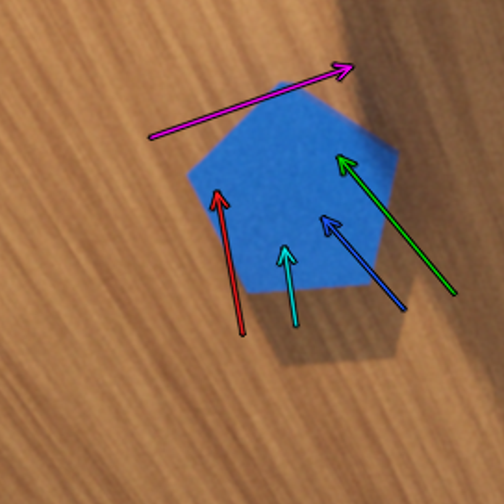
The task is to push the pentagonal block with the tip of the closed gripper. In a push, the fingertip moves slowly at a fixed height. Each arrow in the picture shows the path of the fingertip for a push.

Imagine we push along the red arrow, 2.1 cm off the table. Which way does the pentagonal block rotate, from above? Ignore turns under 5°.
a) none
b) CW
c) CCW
b
